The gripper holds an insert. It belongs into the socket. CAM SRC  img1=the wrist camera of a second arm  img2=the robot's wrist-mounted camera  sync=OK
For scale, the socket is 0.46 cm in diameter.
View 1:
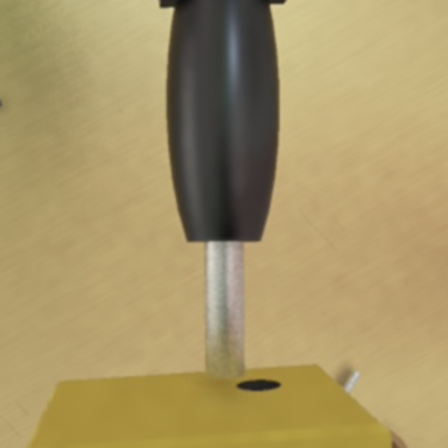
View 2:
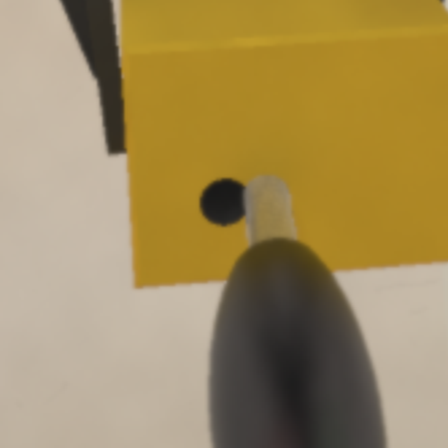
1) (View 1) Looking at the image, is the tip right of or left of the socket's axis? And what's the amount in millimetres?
Left, 3 mm
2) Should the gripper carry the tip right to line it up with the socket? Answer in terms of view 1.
Yes
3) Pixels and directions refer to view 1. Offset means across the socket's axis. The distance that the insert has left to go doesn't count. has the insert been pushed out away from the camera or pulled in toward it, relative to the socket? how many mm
pulled in toward the camera, 2 mm
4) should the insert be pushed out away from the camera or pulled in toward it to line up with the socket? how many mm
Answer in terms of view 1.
pushed out away from the camera, 2 mm
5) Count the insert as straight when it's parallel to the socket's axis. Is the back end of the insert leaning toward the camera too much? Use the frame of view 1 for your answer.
No
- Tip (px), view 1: (224, 374)
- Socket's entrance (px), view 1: (258, 385)
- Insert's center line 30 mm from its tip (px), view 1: (222, 74)
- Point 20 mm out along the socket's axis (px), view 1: (249, 187)
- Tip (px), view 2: (266, 194)
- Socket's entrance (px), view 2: (225, 202)
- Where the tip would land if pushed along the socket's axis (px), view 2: (264, 186)
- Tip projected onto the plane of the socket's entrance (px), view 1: (225, 390)
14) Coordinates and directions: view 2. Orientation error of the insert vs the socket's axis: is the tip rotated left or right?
Right
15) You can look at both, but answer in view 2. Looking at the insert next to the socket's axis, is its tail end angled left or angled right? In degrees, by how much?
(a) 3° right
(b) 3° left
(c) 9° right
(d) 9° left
b
